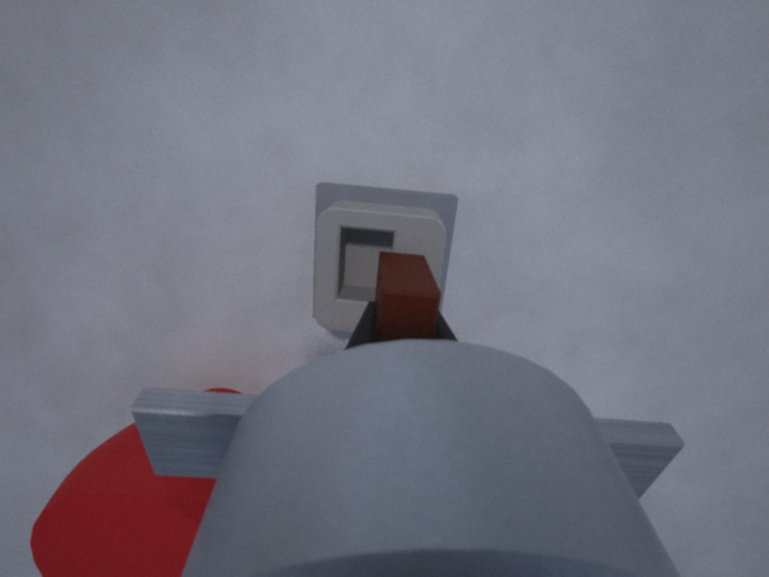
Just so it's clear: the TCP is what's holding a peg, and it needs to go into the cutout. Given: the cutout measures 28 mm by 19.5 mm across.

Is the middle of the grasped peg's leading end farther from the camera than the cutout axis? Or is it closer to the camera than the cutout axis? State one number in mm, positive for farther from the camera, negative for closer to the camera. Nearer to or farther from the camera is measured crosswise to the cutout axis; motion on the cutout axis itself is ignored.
3.2
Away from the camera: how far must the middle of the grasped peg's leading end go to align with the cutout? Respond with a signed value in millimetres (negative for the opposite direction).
-3.2
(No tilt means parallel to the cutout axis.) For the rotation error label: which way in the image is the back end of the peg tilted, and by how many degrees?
Right, 5°
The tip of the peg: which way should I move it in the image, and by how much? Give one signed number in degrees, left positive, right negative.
-5°
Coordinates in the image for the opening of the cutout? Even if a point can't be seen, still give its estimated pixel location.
(364, 267)
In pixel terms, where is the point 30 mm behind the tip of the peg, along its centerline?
(403, 318)
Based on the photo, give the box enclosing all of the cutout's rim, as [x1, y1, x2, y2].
[336, 227, 394, 304]
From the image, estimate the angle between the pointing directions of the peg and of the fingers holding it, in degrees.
13°
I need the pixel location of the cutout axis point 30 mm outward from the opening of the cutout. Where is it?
(354, 296)
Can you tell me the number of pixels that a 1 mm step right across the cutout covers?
2.7
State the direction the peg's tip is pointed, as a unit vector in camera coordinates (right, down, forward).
[-0.03, -0.35, 0.94]
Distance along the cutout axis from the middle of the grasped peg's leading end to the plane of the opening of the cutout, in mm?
2.2 mm
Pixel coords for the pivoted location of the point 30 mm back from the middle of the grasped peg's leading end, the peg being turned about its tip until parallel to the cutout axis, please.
(395, 317)
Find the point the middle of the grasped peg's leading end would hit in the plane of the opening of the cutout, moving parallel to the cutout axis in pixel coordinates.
(397, 282)
